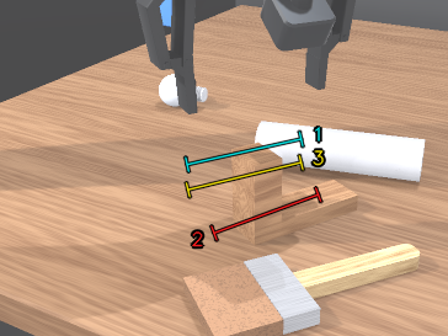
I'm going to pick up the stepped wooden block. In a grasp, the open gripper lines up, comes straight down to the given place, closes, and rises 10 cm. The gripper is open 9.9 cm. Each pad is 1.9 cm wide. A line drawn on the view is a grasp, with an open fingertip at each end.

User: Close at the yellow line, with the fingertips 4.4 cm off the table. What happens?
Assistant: It's held firmly, and lifts cleanly.
